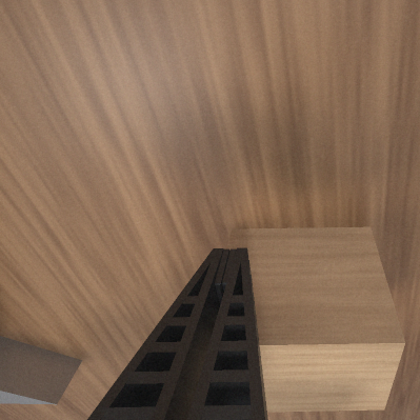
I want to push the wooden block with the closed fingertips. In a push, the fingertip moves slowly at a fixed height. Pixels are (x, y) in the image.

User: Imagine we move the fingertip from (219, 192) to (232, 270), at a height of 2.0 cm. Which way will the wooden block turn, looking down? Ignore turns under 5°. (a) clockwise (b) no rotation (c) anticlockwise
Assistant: c

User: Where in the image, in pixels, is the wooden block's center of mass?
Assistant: (302, 312)

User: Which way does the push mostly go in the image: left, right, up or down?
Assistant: down
